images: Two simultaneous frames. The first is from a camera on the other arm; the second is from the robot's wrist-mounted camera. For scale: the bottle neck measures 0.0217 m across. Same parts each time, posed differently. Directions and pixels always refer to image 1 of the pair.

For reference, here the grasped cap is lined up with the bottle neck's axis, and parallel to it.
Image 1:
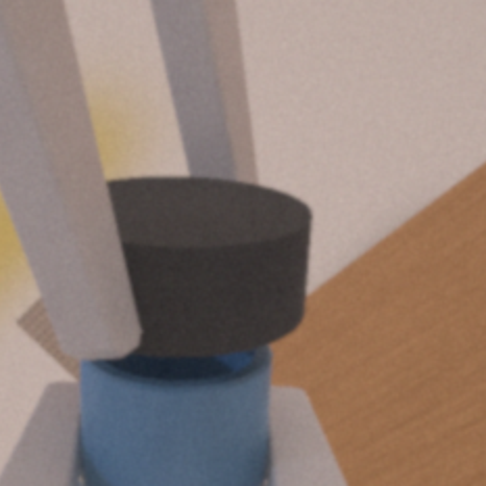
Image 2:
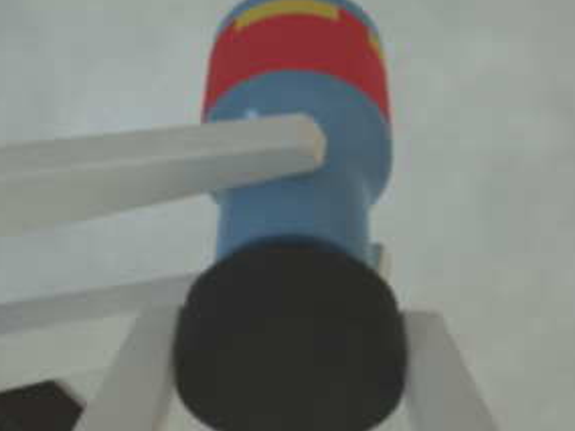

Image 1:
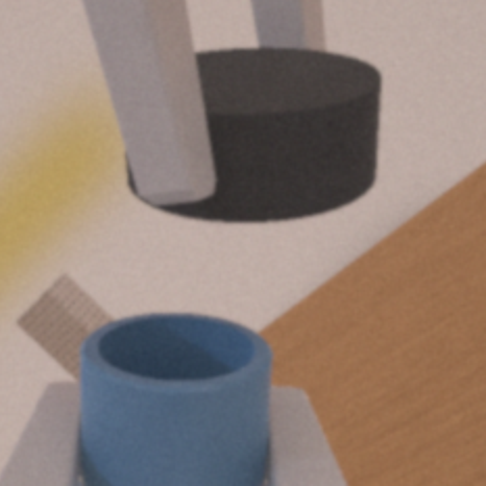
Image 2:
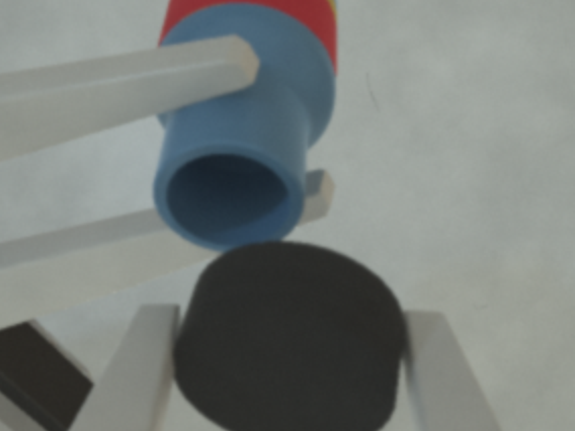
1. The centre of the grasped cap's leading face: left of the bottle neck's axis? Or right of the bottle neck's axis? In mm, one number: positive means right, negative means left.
7.6
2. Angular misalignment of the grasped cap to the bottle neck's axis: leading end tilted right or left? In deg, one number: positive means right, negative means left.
3.7
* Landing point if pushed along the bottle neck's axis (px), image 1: (242, 321)
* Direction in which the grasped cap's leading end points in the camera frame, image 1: [0.05, 0.88, 0.47]

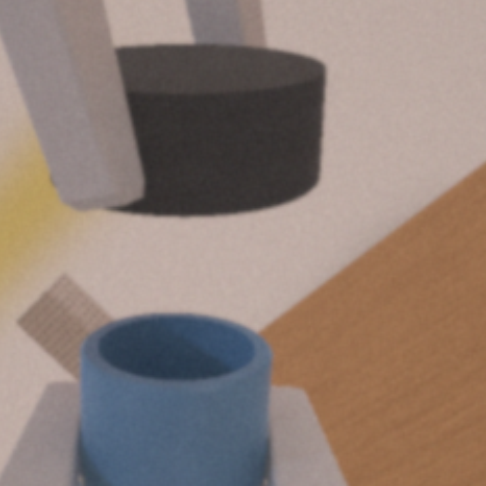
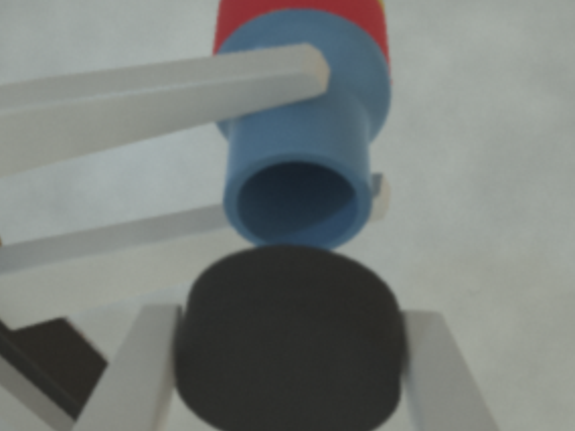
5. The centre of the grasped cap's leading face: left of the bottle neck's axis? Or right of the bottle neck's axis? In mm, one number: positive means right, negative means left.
0.4
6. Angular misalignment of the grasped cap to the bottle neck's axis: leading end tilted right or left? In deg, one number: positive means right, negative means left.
1.5
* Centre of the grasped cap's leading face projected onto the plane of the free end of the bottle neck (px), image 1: (180, 348)
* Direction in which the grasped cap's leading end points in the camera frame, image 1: [0.00, 0.91, 0.41]

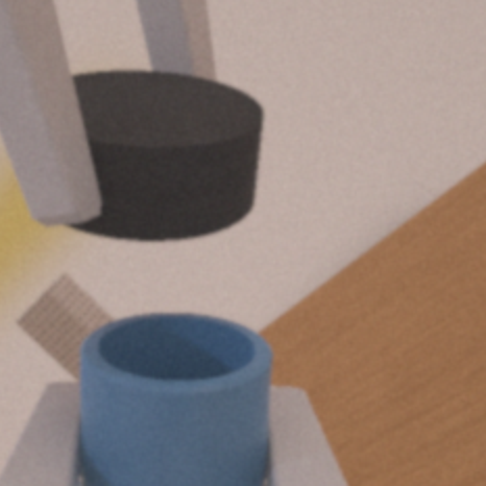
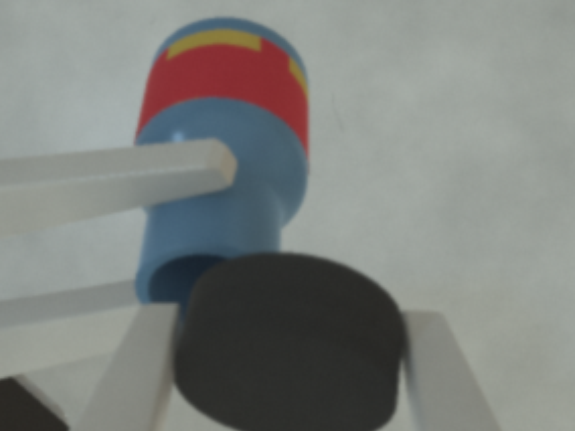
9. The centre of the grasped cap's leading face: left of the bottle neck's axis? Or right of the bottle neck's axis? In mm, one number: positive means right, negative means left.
-4.3
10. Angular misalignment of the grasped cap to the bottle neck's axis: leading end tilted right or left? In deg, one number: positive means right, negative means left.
-1.8
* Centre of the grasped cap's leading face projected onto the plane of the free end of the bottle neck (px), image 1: (141, 292)
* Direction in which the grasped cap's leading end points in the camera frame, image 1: [-0.06, 0.86, 0.50]
